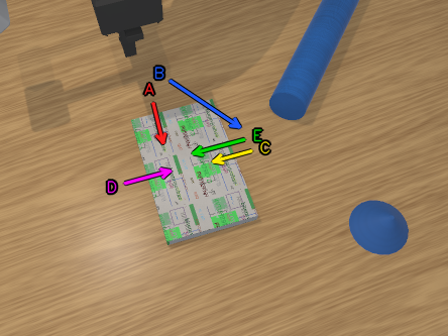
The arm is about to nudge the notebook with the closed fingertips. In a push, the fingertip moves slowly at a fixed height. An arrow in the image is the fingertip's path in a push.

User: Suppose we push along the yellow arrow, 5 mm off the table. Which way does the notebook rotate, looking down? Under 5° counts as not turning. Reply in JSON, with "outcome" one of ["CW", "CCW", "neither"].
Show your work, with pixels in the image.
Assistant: The push goes from (251, 151) to (214, 161).
In the image, it goes mostly left.
The center of mass is at (191, 167).
The push's line passes through the center of mass.
Pushing left, through the center of mass, slides it with almost no turn.
Answer: {"outcome": "neither"}
